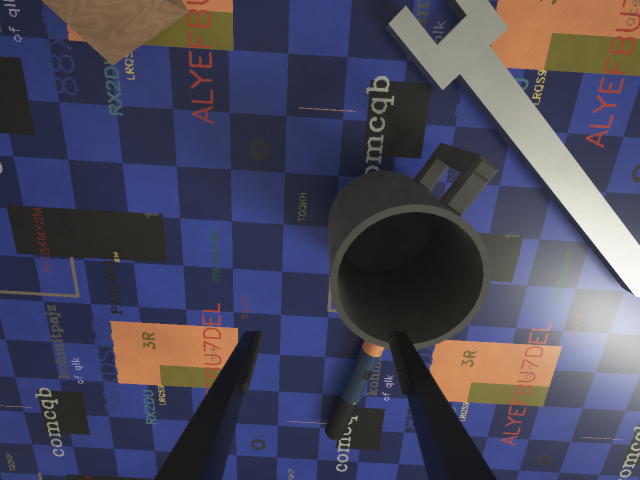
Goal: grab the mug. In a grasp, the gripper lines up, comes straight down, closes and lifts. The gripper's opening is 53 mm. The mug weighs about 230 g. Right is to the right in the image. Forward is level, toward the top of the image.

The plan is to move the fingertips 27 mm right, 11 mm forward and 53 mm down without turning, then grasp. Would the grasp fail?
No

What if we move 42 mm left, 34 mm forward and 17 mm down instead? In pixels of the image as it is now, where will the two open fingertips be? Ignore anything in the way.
[166, 245] and [288, 245]

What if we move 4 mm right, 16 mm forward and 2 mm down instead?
[270, 299] and [399, 299]

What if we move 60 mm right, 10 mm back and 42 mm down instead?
[387, 306] and [487, 306]

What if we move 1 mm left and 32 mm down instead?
[269, 298] and [375, 298]
